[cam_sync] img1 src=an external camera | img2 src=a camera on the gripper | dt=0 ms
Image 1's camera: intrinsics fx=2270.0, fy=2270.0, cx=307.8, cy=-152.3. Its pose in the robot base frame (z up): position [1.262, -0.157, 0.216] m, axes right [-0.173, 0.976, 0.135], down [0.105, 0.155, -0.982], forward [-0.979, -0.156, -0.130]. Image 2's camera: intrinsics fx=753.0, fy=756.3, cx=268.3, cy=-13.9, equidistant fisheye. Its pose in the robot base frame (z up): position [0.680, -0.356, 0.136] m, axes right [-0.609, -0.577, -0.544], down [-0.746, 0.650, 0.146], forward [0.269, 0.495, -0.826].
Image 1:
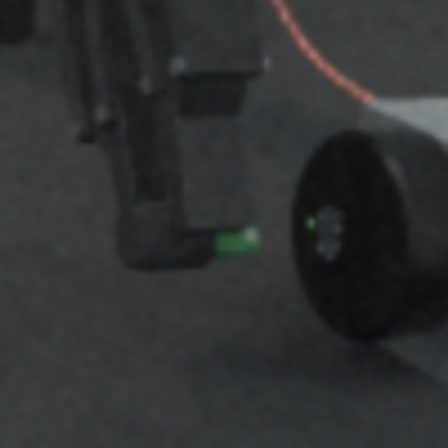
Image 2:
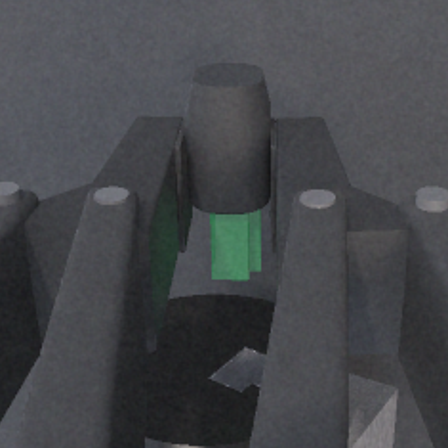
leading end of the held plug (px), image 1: [250, 230]
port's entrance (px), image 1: [330, 232]
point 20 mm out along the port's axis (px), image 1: [270, 236]
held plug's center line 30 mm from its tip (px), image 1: [153, 237]
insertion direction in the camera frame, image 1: [0.81, 0.04, 0.58]
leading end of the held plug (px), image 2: [231, 264]
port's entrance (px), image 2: [243, 368]
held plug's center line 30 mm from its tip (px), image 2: [228, 116]
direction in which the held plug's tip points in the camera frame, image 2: [0.00, 0.98, 0.17]
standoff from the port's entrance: 26.8 mm
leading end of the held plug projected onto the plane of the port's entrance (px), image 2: [237, 374]
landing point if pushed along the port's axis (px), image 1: [331, 224]
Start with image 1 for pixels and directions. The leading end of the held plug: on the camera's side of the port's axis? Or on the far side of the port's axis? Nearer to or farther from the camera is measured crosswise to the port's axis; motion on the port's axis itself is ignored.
camera's side
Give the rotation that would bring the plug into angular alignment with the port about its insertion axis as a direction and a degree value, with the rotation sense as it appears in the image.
clockwise 33.0 deg
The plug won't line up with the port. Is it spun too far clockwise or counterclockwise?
It's spun 33.0° too far counterclockwise.
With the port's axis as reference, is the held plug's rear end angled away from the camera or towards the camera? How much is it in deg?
away, 1.4°
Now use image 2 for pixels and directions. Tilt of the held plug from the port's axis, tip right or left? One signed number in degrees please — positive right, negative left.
-1.2
